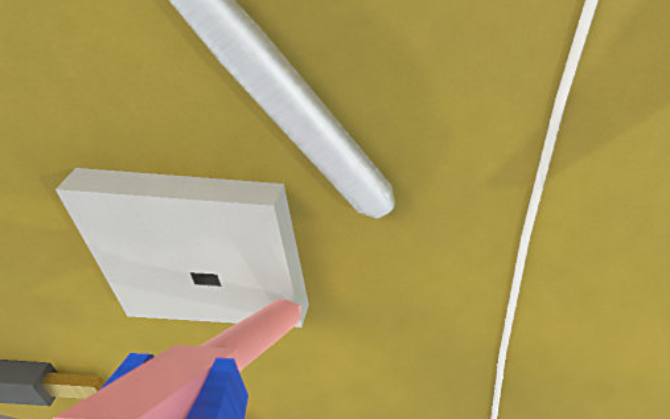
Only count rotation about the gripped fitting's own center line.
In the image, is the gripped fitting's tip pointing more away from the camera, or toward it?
away
